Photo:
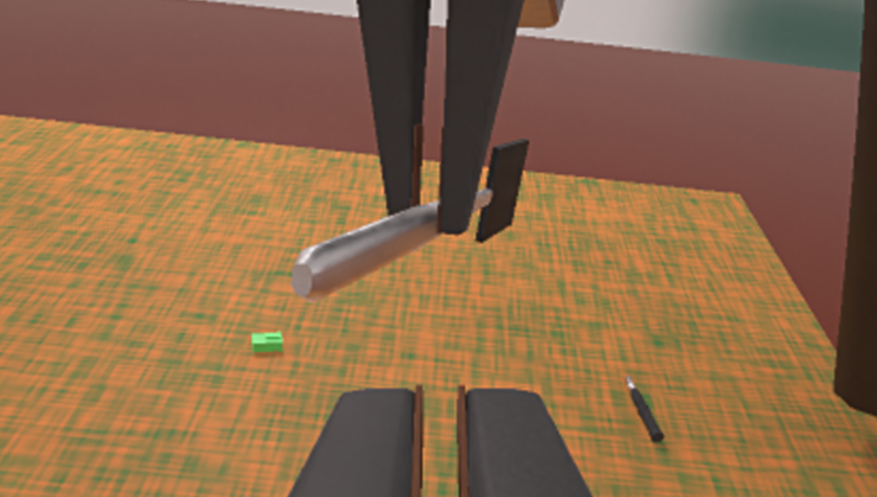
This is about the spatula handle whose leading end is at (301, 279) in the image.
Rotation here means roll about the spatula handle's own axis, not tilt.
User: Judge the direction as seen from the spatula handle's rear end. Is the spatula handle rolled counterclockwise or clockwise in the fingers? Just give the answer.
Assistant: Counterclockwise

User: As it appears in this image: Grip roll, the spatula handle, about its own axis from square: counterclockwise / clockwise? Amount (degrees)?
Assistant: 8° clockwise
